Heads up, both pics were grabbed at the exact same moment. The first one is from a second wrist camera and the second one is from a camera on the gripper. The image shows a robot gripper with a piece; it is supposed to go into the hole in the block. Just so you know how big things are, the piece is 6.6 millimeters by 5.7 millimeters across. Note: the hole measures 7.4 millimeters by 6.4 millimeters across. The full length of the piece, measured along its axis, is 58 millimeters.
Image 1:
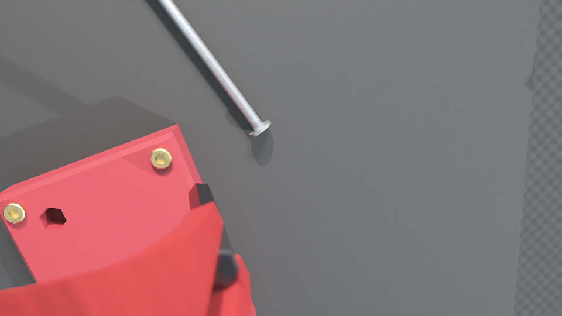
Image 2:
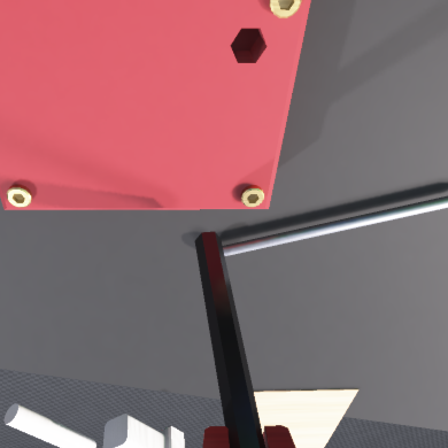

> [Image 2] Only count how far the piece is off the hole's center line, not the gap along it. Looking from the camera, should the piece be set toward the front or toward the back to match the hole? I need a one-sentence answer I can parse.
It should be set toward the front.

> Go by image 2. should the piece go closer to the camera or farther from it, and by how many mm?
closer to the camera, 38 mm

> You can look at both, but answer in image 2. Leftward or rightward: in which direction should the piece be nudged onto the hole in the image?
Rightward

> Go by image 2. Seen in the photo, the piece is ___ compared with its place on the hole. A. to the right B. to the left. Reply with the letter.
B

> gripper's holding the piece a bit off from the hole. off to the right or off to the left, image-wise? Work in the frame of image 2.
to the left

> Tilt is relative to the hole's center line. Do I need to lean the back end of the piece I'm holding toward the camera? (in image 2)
Yes.

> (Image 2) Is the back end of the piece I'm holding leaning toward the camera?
No.
